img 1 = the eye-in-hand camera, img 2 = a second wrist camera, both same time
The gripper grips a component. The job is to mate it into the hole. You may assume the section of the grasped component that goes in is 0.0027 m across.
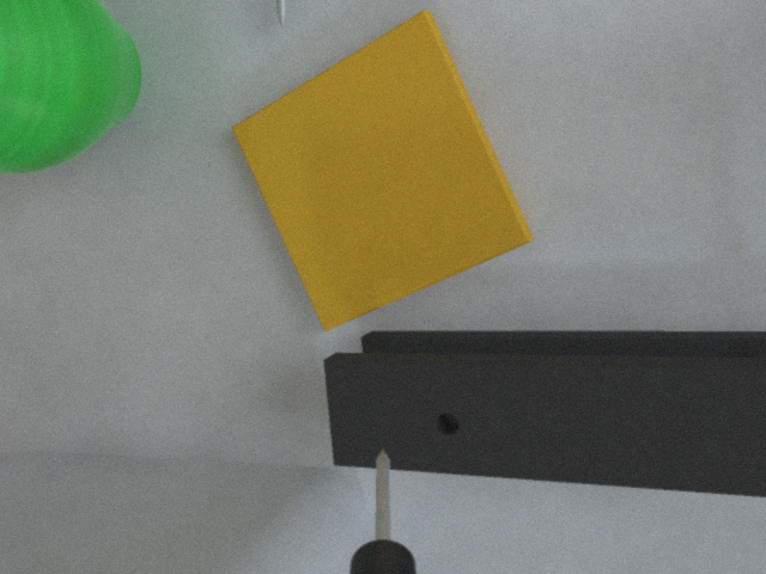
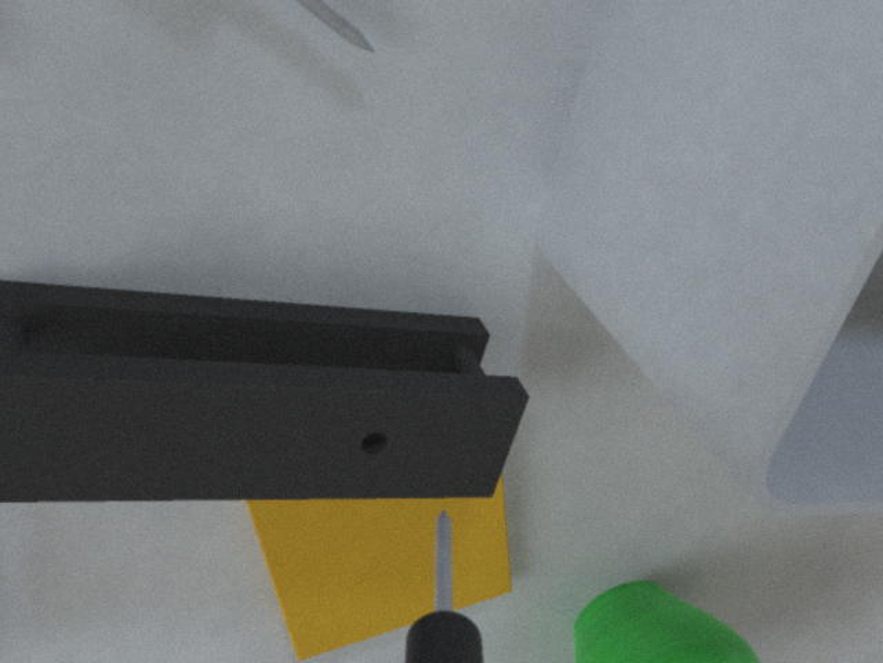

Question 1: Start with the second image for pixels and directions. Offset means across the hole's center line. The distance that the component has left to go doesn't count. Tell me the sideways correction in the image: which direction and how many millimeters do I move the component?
Left, 7.1 mm
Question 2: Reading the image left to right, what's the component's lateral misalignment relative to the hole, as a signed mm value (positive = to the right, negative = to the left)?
+7.1 mm
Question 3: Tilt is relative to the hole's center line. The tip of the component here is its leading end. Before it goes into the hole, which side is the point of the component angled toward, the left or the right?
It's angled toward the right.
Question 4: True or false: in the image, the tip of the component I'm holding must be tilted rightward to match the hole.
False
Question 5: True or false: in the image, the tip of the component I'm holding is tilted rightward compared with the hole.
True
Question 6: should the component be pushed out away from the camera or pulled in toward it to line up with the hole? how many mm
pulled in toward the camera, 4.6 mm
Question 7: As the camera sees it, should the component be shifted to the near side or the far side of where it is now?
the near side
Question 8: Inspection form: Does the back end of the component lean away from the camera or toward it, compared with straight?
The back end leans 19° toward the camera.
